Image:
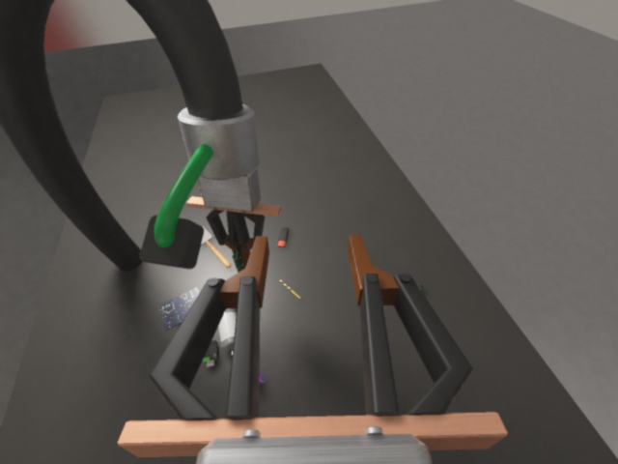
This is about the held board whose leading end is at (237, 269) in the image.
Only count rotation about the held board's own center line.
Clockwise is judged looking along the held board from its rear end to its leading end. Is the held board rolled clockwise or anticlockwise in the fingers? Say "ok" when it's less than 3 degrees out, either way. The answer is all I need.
Clockwise
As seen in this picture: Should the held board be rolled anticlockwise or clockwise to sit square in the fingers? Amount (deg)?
Clockwise, 7 degrees
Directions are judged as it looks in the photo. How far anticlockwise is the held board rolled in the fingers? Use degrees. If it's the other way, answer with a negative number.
7
